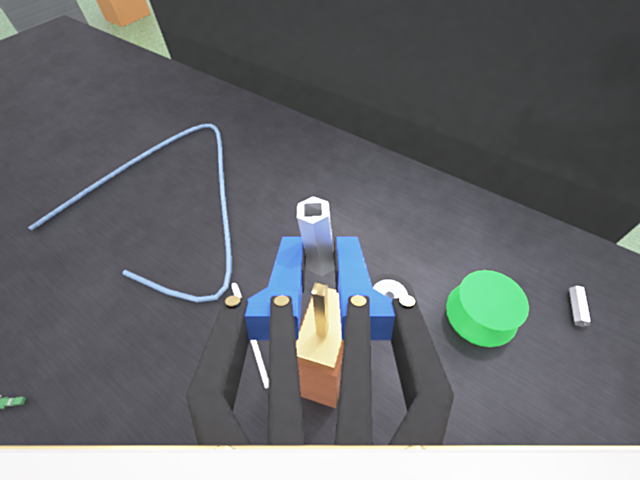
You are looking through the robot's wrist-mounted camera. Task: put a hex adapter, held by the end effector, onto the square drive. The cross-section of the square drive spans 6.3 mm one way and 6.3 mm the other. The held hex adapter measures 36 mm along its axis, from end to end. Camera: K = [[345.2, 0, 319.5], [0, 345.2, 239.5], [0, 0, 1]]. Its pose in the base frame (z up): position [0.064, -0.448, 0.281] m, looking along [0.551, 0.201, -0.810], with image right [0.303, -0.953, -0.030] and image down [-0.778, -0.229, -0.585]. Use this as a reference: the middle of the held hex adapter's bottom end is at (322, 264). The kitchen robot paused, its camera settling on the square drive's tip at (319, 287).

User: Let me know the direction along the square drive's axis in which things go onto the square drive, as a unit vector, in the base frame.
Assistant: [0.00, 0.00, -1.00]
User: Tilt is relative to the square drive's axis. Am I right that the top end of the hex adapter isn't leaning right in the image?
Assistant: Yes
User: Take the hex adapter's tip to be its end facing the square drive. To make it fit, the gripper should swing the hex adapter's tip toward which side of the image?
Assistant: Left
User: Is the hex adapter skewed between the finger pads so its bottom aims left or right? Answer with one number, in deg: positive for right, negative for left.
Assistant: 6
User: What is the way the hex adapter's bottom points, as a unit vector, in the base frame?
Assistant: [0.00, -0.07, -1.00]
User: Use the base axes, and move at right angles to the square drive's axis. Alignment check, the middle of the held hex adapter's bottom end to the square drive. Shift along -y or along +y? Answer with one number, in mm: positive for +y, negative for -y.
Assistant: 1
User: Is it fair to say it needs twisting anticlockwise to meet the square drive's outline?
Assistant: No
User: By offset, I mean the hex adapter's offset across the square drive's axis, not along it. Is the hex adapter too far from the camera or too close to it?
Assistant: Too far from the camera, by 3 mm.
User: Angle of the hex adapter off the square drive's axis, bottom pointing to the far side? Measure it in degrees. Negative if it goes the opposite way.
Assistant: -2
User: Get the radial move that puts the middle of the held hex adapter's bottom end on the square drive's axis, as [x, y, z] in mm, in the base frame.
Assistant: [-3.2, 0.6, 0.0]
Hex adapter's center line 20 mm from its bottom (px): (317, 236)
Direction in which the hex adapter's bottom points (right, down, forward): [0.10, 0.60, 0.79]
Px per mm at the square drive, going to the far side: 1.9
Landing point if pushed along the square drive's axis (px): (322, 282)
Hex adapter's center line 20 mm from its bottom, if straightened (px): (320, 237)
